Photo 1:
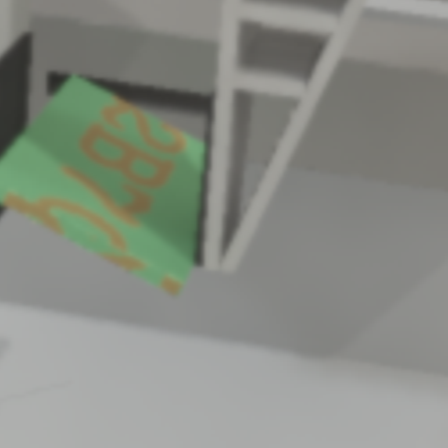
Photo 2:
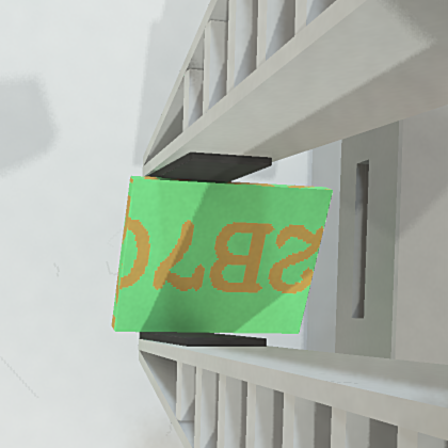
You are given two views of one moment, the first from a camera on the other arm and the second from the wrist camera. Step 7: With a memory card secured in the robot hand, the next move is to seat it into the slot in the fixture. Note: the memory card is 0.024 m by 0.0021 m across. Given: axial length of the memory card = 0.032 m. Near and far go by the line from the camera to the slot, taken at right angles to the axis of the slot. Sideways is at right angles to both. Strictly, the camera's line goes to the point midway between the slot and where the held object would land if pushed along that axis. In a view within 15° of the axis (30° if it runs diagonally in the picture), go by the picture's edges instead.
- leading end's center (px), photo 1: (153, 124)
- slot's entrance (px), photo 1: (139, 96)
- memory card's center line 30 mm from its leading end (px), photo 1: (86, 229)
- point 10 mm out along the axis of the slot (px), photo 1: (120, 129)
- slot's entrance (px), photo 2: (360, 240)
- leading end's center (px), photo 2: (312, 262)
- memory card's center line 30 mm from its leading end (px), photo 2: (134, 256)
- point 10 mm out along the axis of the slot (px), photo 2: (302, 238)
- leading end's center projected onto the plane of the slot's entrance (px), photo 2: (361, 264)
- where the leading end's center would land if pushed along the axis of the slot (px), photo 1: (169, 97)
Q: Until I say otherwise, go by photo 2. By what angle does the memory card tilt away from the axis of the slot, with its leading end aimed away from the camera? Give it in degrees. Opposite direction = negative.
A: 4
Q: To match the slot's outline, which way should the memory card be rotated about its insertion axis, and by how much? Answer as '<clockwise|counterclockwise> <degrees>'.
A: counterclockwise 21
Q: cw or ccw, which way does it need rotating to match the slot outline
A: ccw
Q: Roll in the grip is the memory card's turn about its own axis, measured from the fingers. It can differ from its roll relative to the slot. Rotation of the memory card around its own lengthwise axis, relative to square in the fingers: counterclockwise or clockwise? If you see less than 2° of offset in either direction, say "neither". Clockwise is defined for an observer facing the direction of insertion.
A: clockwise
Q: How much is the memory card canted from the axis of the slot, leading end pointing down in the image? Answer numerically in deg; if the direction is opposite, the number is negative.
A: 0
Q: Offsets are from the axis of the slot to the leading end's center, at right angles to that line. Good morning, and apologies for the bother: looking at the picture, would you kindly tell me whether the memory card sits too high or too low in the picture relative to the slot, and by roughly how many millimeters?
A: Too low, by 3.9 mm
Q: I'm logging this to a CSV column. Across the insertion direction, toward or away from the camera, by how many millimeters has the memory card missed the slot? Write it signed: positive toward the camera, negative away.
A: 0.9
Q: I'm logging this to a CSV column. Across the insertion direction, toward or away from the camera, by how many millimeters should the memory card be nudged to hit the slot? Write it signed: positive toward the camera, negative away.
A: -0.9
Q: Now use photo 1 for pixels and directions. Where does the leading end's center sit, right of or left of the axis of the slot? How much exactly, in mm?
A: right, 3.4 mm
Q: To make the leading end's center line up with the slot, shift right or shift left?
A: left
